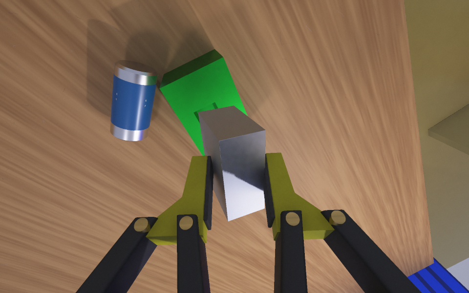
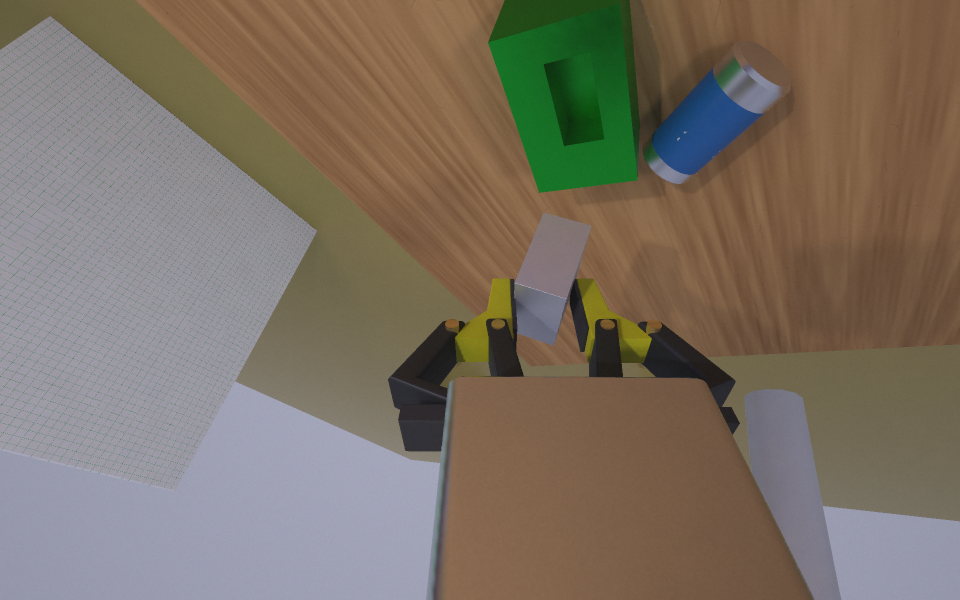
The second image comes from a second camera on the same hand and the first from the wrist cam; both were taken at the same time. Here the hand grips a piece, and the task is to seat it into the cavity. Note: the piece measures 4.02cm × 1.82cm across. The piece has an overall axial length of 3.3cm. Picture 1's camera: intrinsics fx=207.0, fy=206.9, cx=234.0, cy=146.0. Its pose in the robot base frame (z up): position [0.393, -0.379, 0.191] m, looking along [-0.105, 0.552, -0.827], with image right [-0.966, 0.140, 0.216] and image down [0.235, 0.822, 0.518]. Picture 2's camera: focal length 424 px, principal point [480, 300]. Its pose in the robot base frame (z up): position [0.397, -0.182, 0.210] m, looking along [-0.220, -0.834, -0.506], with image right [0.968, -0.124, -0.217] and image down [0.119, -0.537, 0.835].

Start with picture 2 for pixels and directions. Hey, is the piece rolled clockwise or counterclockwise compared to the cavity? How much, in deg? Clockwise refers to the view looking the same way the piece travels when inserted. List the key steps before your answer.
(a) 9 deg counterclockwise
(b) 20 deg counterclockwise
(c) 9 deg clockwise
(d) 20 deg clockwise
Across its leading end, its midline runs from [539, 244] to [582, 256]
Matched to the cavity, that would run from [540, 249] to [582, 251]
So it's rolled about 20° clockwise
Final answer: d

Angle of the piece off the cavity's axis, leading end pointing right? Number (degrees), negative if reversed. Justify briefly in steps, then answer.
Leading end at [560, 250]
30 mm back along its center line: [538, 311]
If it were straight, that would be at [551, 312]
The difference has a component of 12.9 px left
At about 2.69 px/mm, that's 12.9 / 2.69 = 4.8 mm
Its rear end leans asin(4.8 / 30) = 9° that way, so its leading end points right
Final answer: 9

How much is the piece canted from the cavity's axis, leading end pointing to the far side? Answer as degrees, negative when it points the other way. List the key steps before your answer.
If it were straight, the piece would be seen about 51° from end-on
It's seen about 54° from end-on
Its rear end leans 54 - 51 = 3° to the far side, so its leading end points to the near side
Final answer: -3

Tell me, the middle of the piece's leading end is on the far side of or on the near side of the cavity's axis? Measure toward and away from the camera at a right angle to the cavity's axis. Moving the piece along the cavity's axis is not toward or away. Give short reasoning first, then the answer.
Picture 2: leading end at [560, 250], cavity at [575, 104]
Picture 1: leading end at [220, 144], cavity at [215, 127]
Let g be the gap along the axis, d the offset away from picture 2's camera, and s the offset to the right in picture 2
s ≈ 3.6 mm
In picture 2 it looks 54.2 mm out along the axis: 0.55 g + 0.84 d - 0.01 s = 54.2
In picture 1 it looks 9.4 mm out along the axis: 0.46 g - 0.88 d - 0.14 s = 9.4
Solving: g = 64.4 mm, d = 22.4 mm
Final answer: Far side

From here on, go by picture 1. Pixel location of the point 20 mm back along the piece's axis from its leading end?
[233, 163]

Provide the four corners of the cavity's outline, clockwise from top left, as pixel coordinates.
[193, 112], [215, 102], [234, 141], [215, 150]

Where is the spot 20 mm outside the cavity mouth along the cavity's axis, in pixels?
[218, 139]

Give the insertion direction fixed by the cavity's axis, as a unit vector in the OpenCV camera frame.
[-0.22, -0.52, 0.83]

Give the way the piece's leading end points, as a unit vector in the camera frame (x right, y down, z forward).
[-0.37, -0.44, 0.82]

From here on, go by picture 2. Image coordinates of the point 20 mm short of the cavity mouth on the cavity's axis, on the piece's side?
[570, 132]

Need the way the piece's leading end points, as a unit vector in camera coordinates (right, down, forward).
[0.37, -0.82, 0.43]

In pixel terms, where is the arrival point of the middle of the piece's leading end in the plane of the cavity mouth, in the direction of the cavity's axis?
[576, 147]

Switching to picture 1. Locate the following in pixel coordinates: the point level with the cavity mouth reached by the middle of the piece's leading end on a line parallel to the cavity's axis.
[207, 103]

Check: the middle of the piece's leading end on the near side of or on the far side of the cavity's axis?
Near side
